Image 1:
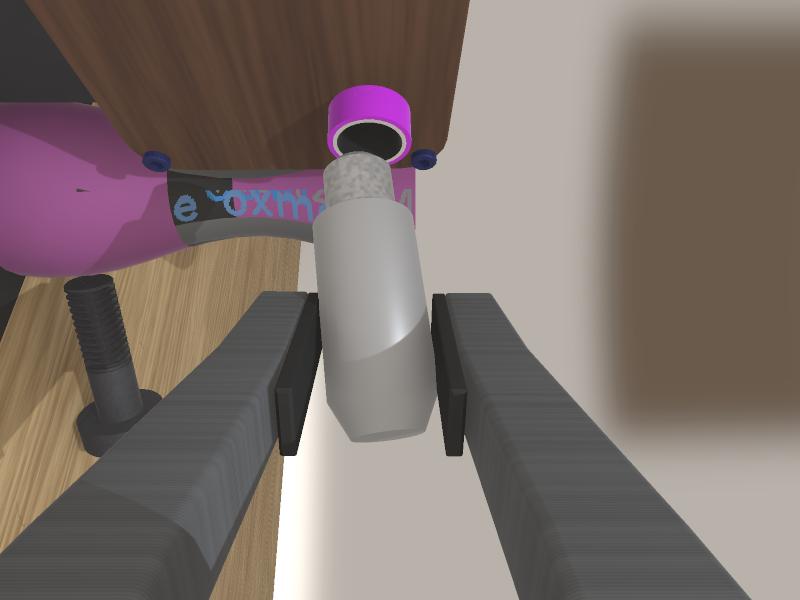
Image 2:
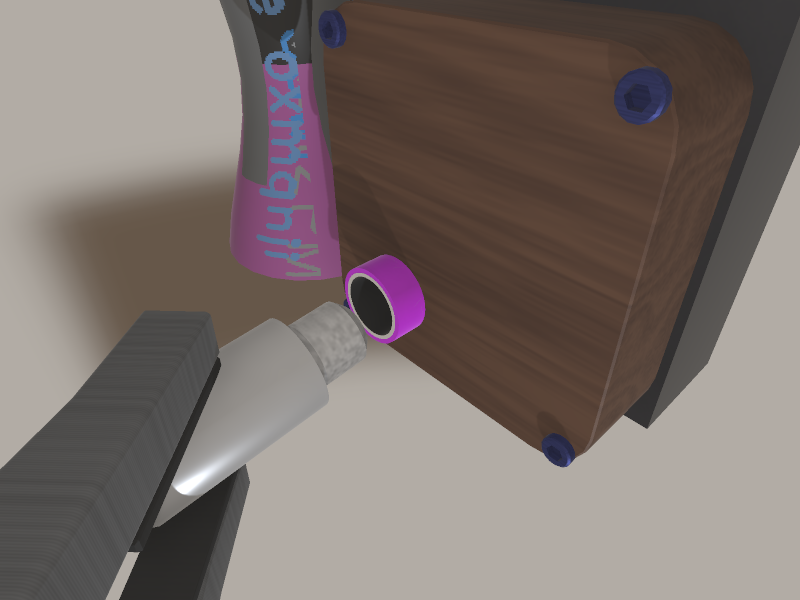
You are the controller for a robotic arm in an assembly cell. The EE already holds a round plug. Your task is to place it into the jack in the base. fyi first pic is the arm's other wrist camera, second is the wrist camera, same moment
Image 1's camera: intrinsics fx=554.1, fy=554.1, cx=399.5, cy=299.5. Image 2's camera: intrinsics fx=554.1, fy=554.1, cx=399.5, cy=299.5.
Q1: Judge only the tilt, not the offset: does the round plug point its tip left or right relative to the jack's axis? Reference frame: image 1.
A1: Left
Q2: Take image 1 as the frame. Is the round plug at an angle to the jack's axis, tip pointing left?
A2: Yes
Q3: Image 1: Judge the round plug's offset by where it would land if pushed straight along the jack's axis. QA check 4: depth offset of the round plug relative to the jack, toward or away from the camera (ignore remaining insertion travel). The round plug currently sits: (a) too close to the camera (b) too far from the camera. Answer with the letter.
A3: a
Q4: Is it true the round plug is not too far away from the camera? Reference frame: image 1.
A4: Yes
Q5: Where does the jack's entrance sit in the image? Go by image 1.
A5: [369, 143]
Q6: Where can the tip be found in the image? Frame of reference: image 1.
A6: [356, 165]
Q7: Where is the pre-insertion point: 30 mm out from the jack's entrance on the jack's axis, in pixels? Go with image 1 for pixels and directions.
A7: [370, 266]
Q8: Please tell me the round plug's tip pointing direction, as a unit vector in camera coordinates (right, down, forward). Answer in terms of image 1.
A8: [-0.13, -0.93, 0.35]
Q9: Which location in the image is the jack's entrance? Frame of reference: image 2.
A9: [370, 306]
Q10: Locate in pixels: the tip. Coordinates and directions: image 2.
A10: [352, 326]
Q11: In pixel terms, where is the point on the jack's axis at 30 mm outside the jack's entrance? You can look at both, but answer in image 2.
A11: [254, 369]
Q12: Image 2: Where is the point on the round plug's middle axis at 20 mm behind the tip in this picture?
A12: [271, 379]
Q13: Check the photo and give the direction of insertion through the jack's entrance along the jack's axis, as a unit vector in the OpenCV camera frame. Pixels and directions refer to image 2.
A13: [0.73, -0.40, 0.55]
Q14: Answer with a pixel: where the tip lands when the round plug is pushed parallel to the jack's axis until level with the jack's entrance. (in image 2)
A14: [386, 307]
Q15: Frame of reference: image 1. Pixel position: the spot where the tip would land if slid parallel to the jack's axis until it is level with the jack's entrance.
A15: [356, 128]
